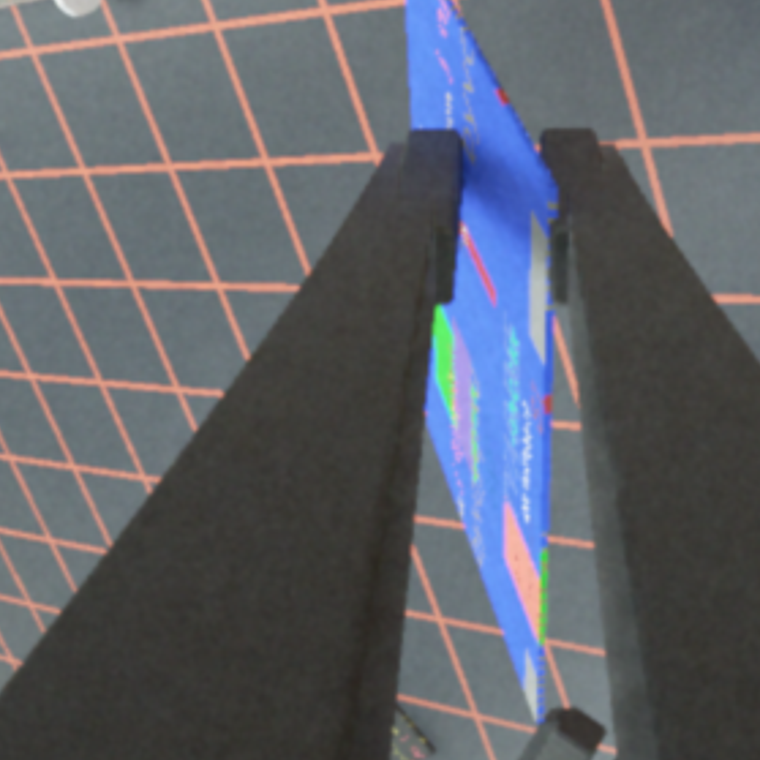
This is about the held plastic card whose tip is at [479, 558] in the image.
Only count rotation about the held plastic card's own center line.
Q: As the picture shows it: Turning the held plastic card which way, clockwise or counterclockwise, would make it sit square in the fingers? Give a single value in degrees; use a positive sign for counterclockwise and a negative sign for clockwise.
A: -17
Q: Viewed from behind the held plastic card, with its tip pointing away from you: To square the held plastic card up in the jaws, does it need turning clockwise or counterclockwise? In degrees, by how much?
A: 17° clockwise
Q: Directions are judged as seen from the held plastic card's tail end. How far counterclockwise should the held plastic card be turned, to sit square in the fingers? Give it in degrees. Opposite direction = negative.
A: -17
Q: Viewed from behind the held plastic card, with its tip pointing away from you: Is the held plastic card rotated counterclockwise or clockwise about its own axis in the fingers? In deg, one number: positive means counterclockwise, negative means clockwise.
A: 17
